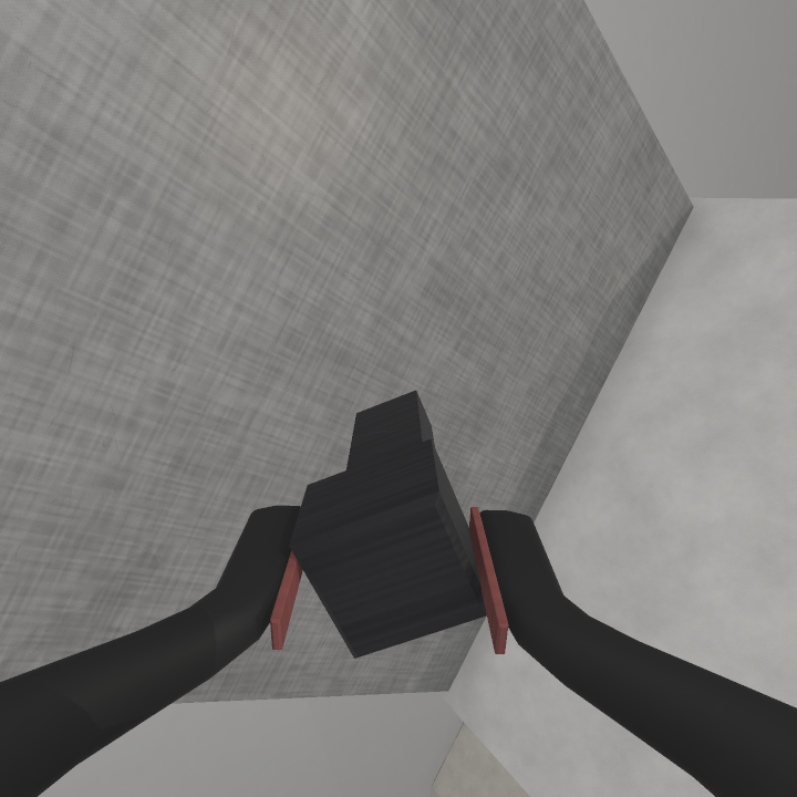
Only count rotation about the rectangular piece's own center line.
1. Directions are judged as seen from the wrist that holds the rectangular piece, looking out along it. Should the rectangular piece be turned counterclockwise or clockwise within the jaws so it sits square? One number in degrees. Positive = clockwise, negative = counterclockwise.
24

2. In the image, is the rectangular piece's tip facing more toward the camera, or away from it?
away

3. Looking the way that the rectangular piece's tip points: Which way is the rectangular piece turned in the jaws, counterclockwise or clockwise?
counterclockwise

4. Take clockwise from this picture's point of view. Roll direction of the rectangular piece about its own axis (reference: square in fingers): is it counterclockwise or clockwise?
counterclockwise
